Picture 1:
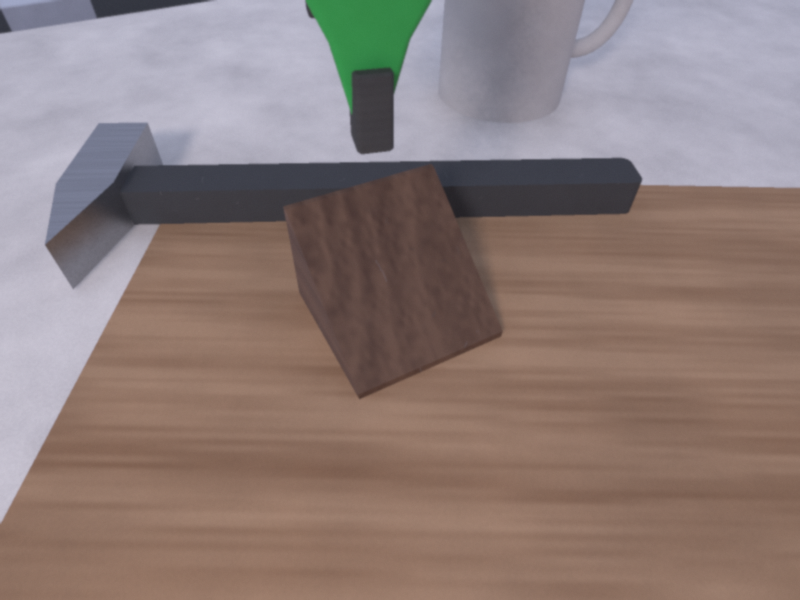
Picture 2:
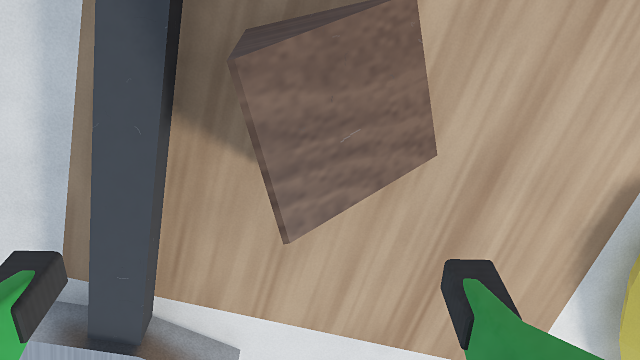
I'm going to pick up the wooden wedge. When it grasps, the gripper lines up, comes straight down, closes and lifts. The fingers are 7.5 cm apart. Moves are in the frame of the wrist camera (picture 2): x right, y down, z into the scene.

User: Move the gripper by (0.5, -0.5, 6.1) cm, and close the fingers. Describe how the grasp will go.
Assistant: It slips out as the fingers close.

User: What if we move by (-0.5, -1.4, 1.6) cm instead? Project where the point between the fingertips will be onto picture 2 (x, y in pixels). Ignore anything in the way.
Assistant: (243, 198)

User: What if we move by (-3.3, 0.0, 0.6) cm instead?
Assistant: (102, 265)

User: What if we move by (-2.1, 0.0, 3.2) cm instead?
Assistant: (189, 248)

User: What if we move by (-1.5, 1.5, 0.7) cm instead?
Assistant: (189, 336)

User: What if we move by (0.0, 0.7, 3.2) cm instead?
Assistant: (271, 277)

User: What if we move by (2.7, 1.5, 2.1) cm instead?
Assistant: (377, 317)
